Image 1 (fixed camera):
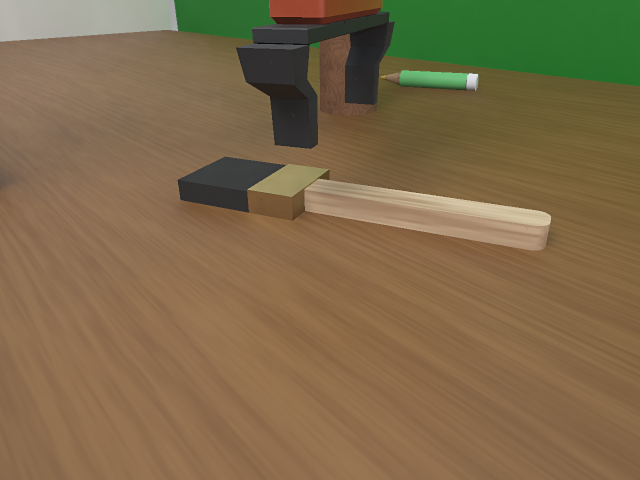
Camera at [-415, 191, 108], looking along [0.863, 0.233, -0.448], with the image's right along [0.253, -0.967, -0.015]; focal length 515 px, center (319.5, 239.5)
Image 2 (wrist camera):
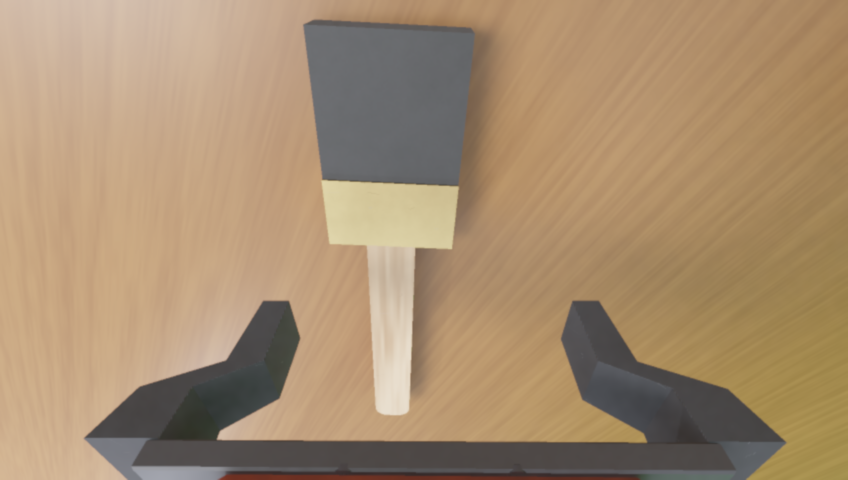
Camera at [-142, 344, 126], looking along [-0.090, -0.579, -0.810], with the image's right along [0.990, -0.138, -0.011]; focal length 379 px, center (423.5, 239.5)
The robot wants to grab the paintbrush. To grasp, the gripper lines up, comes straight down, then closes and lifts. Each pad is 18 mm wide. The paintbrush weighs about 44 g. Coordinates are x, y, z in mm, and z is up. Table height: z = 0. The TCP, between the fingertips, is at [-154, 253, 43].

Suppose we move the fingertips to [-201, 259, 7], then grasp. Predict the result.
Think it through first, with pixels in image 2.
Open fingertips: [202, 251] and [418, 251]
Their height above the table: 7 mm
Way in: a finger hits the paintbrush at [438, 241].
Answer: A finger hits the paintbrush on the way in.
